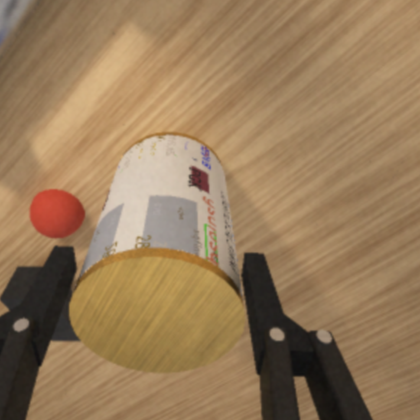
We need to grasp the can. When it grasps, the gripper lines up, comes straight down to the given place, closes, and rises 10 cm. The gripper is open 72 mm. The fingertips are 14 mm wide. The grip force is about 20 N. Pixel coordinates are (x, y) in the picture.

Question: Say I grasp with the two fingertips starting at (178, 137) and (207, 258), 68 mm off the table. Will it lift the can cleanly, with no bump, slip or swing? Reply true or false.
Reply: false
